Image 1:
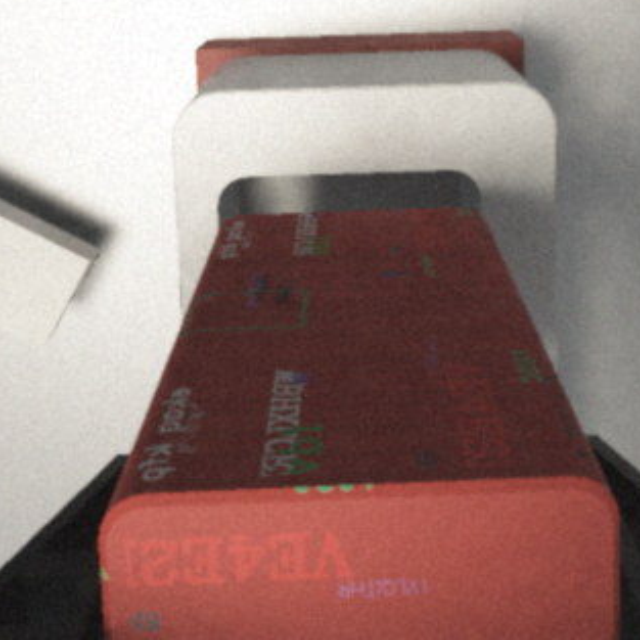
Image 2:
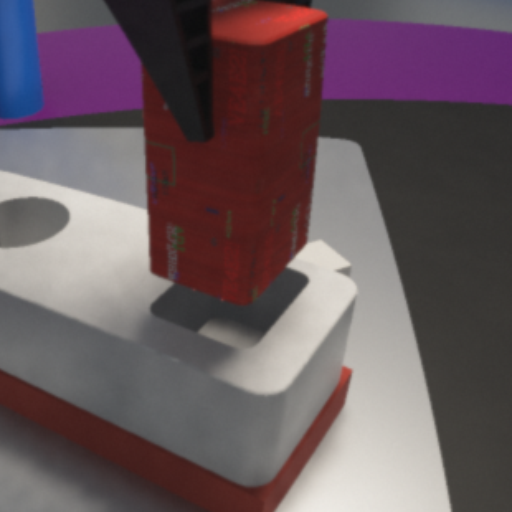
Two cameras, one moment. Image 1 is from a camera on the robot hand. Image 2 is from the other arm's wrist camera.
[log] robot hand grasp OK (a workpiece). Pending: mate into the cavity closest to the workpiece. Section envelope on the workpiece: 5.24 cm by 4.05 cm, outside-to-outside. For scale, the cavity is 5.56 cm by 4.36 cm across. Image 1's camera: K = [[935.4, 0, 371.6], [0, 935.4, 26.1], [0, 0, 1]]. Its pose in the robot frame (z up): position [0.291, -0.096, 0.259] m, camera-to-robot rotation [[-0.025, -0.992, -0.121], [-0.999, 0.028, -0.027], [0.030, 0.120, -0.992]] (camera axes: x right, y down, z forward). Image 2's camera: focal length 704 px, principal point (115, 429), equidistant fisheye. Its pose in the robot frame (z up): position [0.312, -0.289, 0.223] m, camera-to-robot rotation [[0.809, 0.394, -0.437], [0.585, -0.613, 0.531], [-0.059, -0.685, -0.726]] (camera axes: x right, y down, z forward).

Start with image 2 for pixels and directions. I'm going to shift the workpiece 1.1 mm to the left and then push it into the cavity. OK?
No. That move goes the wrong way. Move the workpiece 1.1 mm to the right. Then push it straight in.
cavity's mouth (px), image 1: (351, 273)
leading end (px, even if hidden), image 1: (355, 309)
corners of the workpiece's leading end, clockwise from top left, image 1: (220, 218), (483, 209), (485, 398), (229, 408)
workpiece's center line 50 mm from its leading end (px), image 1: (359, 458)
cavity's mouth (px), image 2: (232, 292)
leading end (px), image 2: (231, 256)
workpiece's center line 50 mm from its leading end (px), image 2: (236, 127)
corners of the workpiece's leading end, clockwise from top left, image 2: (147, 273), (218, 213), (308, 241), (246, 308)
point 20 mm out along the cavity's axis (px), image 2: (234, 247)
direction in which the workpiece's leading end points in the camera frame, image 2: [0.06, 0.69, 0.72]
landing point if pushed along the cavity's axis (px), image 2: (229, 292)
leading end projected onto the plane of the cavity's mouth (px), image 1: (354, 277)
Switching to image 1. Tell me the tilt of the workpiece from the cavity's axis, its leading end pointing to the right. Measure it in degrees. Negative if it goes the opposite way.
0.0
